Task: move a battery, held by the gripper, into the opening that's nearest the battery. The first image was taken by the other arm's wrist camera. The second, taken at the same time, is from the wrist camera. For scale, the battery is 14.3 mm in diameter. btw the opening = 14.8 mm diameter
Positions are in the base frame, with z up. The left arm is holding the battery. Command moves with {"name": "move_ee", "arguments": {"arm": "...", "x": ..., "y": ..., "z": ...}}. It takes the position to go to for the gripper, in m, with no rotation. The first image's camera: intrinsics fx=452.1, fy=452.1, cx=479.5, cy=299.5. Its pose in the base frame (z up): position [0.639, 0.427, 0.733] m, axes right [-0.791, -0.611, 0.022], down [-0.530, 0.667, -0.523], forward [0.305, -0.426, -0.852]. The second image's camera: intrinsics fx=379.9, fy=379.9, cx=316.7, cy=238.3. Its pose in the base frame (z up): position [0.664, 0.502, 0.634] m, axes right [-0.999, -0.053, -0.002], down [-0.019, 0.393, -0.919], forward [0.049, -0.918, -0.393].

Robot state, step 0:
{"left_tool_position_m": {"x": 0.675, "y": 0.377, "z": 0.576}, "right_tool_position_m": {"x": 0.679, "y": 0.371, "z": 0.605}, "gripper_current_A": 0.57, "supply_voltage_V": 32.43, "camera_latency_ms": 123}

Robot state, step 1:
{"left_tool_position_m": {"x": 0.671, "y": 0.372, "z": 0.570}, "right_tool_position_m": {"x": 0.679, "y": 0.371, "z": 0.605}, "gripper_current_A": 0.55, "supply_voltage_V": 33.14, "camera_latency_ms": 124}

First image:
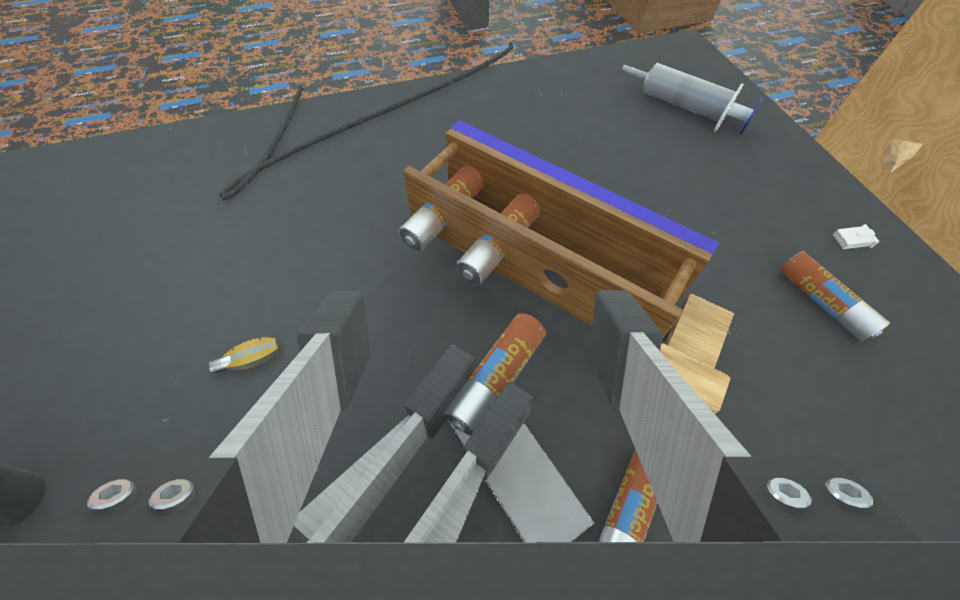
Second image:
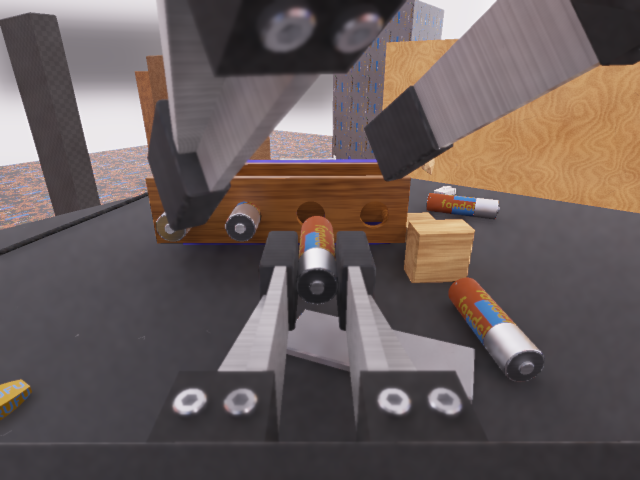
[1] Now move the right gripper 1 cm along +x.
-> {"name": "move_ee", "arguments": {"arm": "right", "x": 0.689, "y": 0.371, "z": 0.605}}

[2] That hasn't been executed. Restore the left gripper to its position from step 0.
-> {"name": "move_ee", "arguments": {"arm": "left", "x": 0.675, "y": 0.377, "z": 0.576}}
